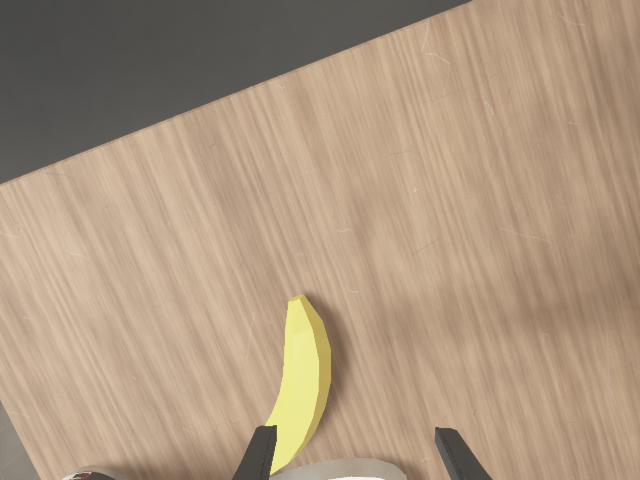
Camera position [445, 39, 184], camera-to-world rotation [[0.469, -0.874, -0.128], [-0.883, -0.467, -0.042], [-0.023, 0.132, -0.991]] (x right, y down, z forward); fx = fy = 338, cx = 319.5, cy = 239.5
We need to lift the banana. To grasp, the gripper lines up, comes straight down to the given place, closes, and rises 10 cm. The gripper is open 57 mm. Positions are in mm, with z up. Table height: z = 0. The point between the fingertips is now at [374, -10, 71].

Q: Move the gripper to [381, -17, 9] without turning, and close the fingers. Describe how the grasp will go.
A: A finger hits the banana on the way in.
